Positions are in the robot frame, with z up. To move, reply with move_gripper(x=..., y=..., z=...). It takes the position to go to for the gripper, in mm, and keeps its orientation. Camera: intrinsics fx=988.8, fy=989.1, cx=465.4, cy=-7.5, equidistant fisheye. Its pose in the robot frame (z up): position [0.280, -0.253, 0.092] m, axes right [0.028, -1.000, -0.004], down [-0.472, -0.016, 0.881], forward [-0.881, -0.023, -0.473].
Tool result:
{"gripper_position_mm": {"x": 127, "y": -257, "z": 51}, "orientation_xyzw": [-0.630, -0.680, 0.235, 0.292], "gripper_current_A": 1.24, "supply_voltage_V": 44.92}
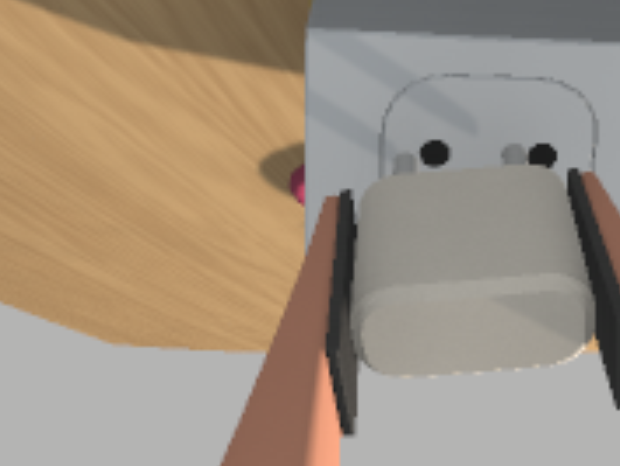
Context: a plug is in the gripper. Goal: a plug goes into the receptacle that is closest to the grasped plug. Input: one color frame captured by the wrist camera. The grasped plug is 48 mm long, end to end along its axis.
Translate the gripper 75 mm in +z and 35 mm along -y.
move_gripper(x=127, y=-292, z=126)
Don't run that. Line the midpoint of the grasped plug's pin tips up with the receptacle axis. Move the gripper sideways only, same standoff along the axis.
move_gripper(x=127, y=-262, z=51)
